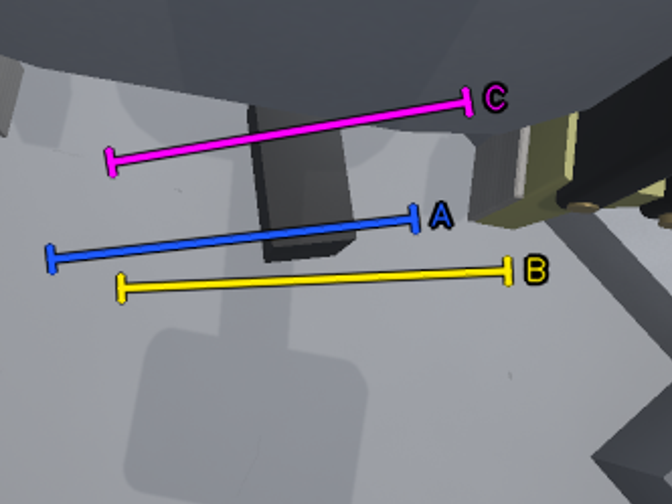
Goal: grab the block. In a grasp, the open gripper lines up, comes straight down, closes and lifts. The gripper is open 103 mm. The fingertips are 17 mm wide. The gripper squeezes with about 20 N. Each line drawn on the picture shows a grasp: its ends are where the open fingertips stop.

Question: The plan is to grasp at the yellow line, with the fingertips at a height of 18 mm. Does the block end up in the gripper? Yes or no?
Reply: No
